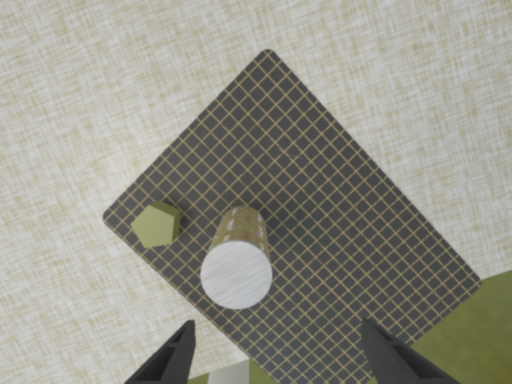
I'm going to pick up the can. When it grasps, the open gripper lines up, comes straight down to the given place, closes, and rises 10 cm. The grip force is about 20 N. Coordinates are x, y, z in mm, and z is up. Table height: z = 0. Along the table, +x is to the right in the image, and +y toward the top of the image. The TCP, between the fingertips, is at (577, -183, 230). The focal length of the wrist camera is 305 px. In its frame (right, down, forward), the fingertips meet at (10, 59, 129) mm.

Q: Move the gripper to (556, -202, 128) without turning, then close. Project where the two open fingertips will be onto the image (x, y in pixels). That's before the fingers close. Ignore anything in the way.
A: (193, 274) and (285, 273)

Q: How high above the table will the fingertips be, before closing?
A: 128 mm

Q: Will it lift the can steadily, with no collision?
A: Yes.

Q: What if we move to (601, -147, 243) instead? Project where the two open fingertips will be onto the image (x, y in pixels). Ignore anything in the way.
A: (250, 261) and (444, 260)

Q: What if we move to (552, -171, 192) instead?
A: (161, 269) and (291, 268)
